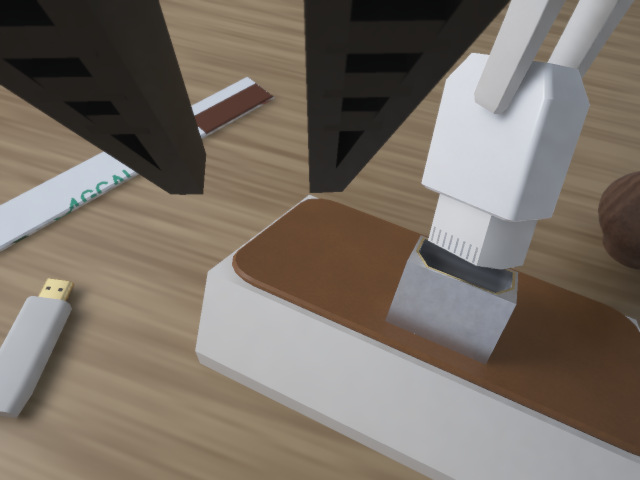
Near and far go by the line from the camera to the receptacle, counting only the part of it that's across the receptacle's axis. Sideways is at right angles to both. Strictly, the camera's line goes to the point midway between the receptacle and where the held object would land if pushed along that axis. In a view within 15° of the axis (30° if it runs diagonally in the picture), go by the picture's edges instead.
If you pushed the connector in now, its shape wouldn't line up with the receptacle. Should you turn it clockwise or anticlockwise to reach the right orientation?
Turn it anticlockwise.
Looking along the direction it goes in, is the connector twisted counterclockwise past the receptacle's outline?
No.
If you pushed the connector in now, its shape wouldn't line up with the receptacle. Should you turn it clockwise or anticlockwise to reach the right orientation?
Turn it anticlockwise.
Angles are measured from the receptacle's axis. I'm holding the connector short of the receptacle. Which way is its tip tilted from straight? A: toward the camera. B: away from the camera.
A
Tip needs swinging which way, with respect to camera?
Away from the camera.
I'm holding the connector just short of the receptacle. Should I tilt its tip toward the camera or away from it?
Away from the camera.
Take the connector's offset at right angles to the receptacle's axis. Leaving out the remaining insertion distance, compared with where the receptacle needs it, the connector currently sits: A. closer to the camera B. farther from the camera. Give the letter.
B
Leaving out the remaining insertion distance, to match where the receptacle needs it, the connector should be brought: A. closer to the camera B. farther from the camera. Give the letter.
A
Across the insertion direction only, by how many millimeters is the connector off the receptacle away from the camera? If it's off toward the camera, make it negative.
+5.4 mm
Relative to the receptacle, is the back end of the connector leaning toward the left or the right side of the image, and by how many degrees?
Toward the left side, 7 degrees
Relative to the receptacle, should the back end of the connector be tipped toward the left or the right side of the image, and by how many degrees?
Toward the right side, 7 degrees
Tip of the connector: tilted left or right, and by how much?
Right by 7°
